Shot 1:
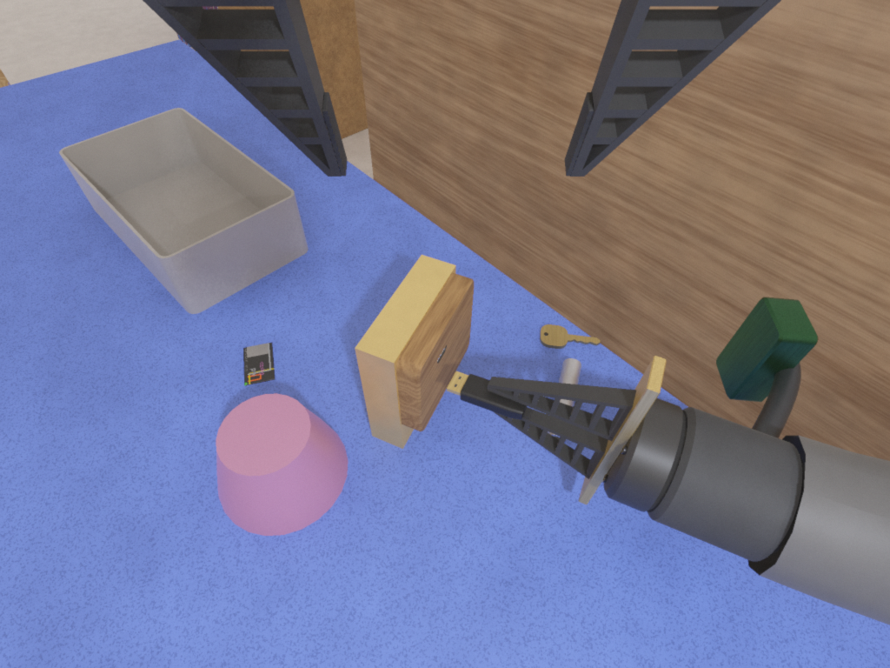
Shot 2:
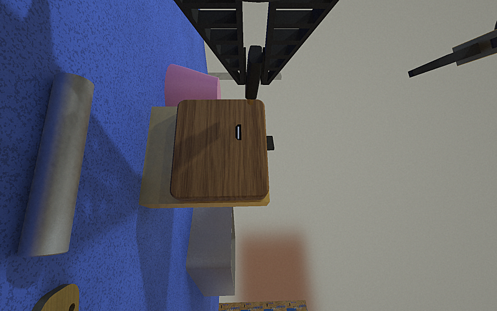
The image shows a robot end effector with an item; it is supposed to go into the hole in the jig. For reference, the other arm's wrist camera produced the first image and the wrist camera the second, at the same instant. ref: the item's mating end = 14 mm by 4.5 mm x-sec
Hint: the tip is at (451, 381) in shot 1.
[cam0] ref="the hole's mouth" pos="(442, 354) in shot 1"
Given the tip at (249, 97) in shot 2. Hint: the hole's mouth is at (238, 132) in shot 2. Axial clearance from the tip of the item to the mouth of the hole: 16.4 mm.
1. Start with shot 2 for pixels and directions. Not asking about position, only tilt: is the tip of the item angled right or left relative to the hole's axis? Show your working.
Tip at (249, 97)
30 mm back along its center line: (253, 72)
If it were straight, that would be at (251, 72)
The difference has a component of 2.1 px right
At about 1.45 px/mm, that's 2.1 / 1.45 = 1.4 mm
Its back end leans asin(1.4 / 30) = 3° that way, so its tip points left
Answer: left

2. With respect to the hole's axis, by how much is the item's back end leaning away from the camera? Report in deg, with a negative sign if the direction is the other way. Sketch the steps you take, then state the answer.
If it were straight, the item would be seen about 34° from end-on
It's seen about 34° from end-on
Its back end leans 34 - 34 = 0°
Answer: 0

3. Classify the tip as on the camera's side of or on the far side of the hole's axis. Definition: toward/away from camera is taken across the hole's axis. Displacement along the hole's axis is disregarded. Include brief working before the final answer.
Shot 2: tip at (249, 97), hole at (238, 132)
Shot 1: tip at (451, 381), hole at (442, 354)
Let g be the gap along the axis, d the offset away from shot 2's camera, and s the offset to the right in shot 2
s ≈ 9.0 mm
In shot 2 it looks 27.6 mm out along the axis: 0.43 g + 0.9 d - 0.05 s = 27.6
In shot 1 it looks 10.7 mm out along the axis: 0.97 g - 0.15 d - 0.19 s = 10.7
Solving: g = 16.4 mm, d = 23.3 mm
Answer: far side

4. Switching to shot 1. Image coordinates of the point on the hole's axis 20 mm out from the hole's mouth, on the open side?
(470, 365)

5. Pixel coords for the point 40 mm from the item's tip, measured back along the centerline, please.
(514, 403)

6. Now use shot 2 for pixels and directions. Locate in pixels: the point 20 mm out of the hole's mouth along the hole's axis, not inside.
(238, 120)

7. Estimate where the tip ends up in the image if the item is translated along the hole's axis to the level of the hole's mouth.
(249, 108)

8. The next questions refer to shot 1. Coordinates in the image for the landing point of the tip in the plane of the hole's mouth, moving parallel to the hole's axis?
(426, 372)

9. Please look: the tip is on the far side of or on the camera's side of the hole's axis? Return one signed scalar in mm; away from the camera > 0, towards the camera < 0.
-20.9

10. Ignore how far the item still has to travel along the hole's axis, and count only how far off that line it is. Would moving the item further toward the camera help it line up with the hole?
No

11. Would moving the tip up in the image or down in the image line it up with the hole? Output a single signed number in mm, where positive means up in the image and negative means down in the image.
13.7

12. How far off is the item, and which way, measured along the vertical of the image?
13.7 mm toward the bottom
